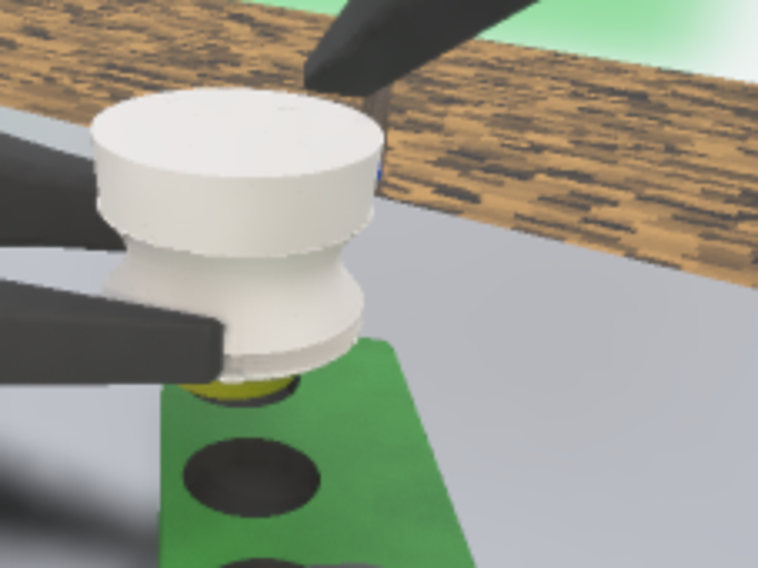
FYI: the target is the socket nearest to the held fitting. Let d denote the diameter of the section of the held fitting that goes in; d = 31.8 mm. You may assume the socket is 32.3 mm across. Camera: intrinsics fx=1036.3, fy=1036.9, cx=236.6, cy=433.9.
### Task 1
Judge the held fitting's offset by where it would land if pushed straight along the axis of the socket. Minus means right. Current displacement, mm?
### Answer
5.8 mm

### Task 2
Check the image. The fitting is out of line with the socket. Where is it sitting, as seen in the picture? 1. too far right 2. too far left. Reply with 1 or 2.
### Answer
2

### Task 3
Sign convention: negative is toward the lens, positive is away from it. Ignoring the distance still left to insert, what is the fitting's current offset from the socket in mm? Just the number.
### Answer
8.7

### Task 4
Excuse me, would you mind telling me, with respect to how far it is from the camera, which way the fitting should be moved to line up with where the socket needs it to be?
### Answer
Nearer the camera

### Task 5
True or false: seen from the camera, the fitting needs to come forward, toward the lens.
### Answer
True
